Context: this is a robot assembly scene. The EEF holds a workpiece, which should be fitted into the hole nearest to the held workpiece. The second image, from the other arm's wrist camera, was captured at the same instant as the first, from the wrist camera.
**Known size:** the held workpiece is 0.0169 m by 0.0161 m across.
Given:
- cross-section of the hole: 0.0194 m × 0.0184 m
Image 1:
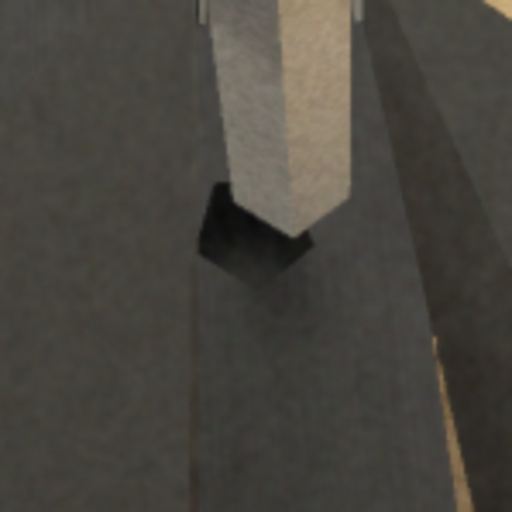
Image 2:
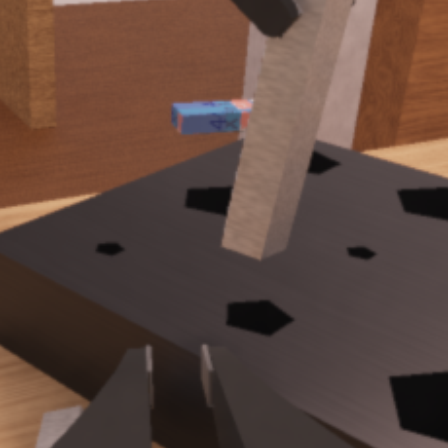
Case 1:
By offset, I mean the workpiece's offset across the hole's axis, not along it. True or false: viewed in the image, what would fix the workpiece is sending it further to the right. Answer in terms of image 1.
False
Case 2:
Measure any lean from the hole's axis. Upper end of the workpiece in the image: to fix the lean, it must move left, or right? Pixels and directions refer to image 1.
right
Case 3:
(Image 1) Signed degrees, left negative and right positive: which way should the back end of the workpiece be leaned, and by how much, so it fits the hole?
+4.1°
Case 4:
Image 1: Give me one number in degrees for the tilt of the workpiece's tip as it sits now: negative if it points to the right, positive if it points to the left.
-4.1°
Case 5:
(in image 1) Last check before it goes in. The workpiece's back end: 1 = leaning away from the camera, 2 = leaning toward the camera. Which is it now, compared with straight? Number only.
1
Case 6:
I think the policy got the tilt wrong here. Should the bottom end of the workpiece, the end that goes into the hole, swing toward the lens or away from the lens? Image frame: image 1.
away
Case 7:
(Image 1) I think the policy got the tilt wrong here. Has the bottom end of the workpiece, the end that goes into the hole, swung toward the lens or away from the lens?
toward
